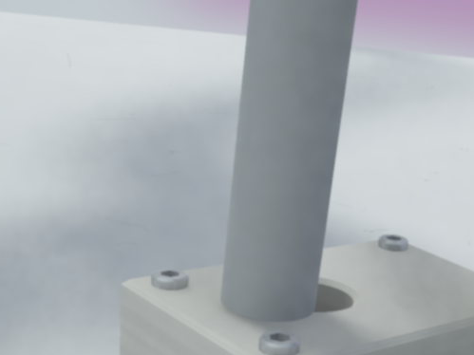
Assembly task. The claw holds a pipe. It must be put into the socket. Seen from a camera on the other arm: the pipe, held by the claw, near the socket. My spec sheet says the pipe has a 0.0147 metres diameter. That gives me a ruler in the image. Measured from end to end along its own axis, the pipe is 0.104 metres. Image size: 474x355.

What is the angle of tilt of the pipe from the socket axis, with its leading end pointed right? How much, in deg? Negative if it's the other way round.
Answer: -2
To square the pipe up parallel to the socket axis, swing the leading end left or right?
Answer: Right
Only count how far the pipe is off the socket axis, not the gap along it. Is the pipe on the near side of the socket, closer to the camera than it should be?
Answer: Yes
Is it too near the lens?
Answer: Yes
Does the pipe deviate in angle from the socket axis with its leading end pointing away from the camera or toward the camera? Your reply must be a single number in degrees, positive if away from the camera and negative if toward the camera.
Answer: 1
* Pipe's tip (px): [267, 302]
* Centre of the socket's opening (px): [308, 292]
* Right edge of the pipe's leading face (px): [314, 308]
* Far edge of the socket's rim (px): [308, 277]
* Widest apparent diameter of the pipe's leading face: 95 px
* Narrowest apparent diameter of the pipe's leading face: 35 px
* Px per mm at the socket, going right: 6.1
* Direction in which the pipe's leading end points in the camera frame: [-0.16, 0.91, 0.38]
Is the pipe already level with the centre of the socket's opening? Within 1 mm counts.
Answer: Yes
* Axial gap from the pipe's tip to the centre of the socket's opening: 0 mm
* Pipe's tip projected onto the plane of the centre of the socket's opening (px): [267, 305]
